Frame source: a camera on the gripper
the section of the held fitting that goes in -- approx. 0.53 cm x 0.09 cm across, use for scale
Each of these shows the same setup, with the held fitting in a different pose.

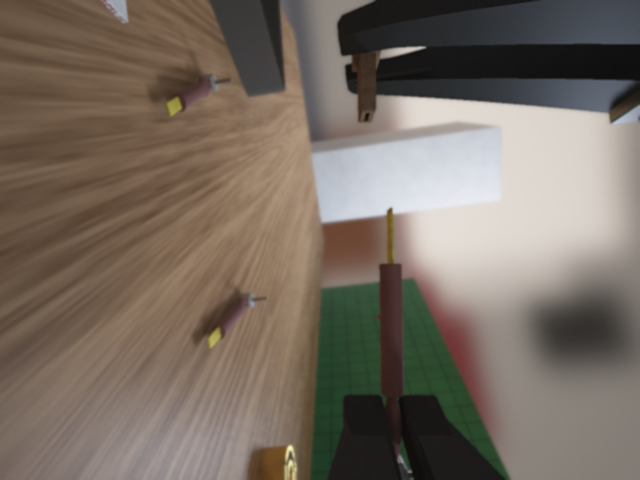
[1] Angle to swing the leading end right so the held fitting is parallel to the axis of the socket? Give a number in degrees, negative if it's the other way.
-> 0.0
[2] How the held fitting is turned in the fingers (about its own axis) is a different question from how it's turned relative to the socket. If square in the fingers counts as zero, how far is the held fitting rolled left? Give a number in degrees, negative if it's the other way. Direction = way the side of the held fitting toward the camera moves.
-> 0.0
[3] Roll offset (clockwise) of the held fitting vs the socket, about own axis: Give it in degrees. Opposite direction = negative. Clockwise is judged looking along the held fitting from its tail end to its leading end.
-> 0.0
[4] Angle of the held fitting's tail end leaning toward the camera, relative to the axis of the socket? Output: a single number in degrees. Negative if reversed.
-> 0.0
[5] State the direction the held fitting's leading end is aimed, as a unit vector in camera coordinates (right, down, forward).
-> [0.00, -1.00, 0.08]

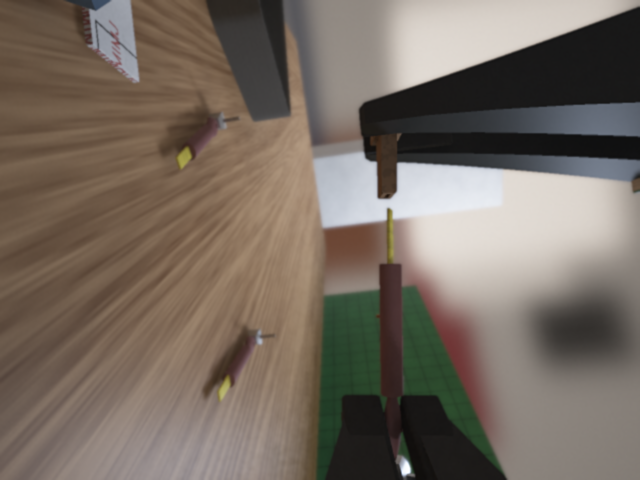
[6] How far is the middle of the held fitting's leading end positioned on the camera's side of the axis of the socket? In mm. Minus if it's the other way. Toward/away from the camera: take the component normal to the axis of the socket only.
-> -1
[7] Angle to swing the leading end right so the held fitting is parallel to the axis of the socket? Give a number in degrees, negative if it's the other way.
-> 0.0
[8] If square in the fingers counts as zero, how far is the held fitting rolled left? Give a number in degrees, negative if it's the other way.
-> 21.0
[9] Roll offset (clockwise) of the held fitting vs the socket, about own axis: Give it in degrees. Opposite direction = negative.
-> -21.0
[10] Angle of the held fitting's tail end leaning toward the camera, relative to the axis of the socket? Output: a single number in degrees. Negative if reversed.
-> 0.0
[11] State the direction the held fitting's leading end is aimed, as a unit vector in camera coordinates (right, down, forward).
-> [0.00, -1.00, 0.08]

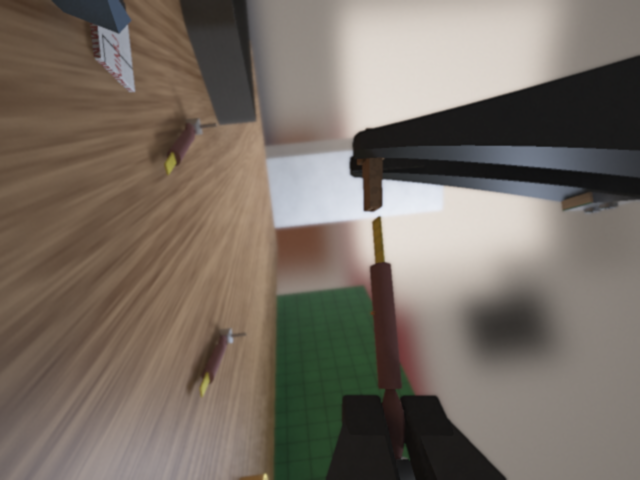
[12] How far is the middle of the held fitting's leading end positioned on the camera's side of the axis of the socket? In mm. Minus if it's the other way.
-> 3
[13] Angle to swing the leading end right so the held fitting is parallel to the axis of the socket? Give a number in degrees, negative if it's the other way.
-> 3.7
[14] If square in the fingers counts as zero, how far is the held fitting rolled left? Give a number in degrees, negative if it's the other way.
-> -18.7
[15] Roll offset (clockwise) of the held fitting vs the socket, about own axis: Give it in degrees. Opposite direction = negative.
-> 11.0
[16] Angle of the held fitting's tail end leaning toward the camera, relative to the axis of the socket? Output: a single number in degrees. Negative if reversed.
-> 13.4
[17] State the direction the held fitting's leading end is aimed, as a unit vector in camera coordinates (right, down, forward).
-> [-0.03, -0.95, 0.31]

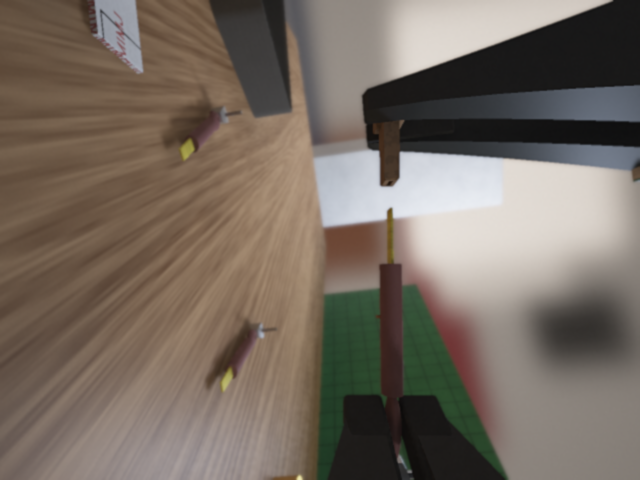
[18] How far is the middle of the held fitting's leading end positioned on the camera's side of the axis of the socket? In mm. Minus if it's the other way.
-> 0
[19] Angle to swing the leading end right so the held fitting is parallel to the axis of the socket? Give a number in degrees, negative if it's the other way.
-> 0.0
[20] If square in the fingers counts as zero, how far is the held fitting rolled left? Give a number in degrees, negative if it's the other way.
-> 0.0
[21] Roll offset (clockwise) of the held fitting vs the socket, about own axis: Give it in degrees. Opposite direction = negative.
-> 0.0
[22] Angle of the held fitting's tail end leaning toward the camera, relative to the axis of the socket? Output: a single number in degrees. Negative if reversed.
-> 0.0
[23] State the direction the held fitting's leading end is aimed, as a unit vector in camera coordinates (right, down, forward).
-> [0.00, -1.00, 0.08]

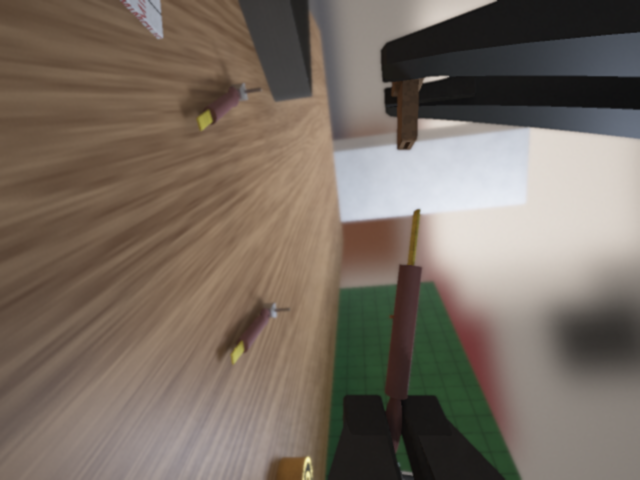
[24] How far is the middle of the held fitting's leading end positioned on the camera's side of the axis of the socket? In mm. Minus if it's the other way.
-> -2
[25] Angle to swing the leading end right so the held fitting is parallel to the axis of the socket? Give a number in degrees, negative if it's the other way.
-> -5.2
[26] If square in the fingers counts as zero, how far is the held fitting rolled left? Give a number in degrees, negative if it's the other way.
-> 0.1
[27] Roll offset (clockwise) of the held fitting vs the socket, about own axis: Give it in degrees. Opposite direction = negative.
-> 2.4
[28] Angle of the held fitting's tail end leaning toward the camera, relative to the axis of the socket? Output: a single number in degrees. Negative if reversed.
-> -0.2
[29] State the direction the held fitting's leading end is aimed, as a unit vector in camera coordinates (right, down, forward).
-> [0.12, -0.99, 0.04]

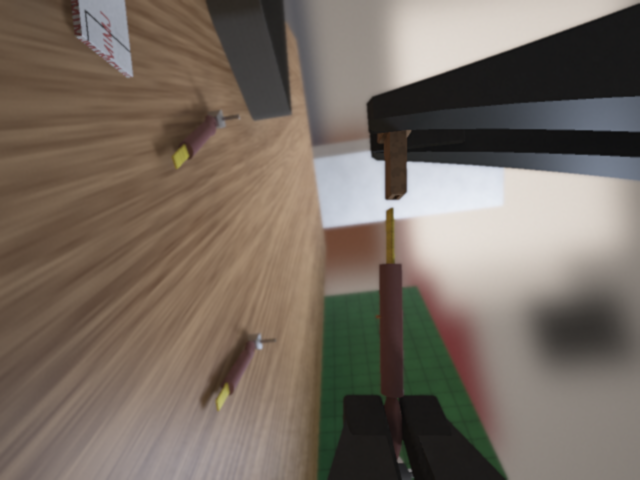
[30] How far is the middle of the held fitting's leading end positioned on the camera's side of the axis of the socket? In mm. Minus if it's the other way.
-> -7
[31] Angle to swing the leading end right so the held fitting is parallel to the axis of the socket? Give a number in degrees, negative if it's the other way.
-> 0.0
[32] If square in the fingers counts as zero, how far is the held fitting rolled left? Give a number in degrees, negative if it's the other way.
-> -7.4
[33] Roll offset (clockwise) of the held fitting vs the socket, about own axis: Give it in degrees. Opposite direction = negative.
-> 7.4
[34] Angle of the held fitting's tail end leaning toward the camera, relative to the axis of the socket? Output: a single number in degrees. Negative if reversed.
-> 0.0
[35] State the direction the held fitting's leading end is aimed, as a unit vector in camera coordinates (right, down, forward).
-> [0.00, -1.00, 0.08]

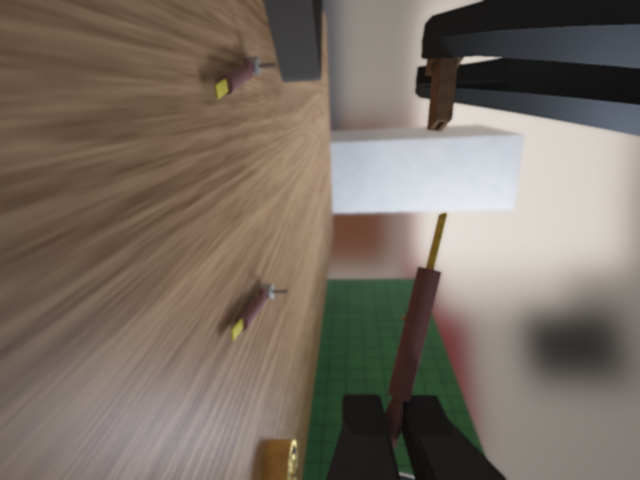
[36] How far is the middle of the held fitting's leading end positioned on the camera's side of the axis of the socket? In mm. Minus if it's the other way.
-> -2
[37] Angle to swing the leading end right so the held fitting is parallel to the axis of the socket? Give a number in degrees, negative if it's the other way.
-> -8.0
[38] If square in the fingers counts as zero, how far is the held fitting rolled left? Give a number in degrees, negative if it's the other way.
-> 0.5
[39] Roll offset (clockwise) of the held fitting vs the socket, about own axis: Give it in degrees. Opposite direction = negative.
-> 0.0
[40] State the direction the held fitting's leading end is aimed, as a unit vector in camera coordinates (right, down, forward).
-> [0.24, -0.97, 0.01]

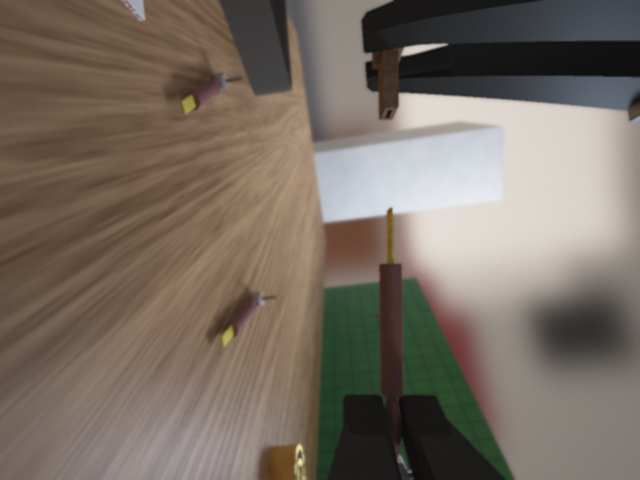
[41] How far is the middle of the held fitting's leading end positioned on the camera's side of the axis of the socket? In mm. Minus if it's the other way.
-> 0
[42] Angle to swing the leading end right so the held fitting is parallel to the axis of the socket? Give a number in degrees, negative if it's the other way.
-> 0.0
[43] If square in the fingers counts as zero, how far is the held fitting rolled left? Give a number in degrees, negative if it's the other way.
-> 0.0
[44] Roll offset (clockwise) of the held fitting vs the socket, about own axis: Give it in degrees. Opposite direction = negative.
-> 0.0
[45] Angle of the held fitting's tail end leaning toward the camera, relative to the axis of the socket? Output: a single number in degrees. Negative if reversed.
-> 0.0
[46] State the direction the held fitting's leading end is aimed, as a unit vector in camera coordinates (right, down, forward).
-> [0.00, -1.00, 0.08]
